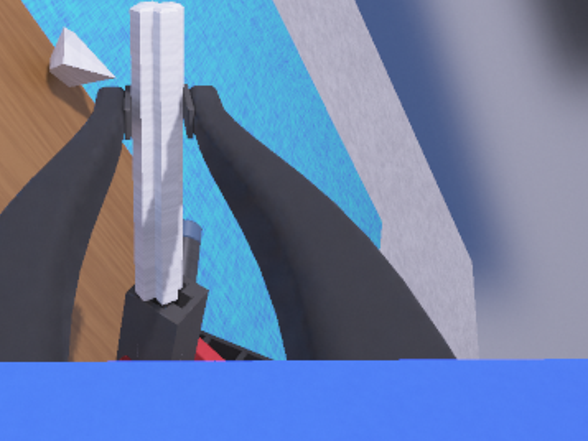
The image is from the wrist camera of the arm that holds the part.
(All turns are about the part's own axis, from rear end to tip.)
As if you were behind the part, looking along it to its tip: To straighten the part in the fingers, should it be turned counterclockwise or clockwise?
clockwise
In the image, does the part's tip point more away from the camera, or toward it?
away
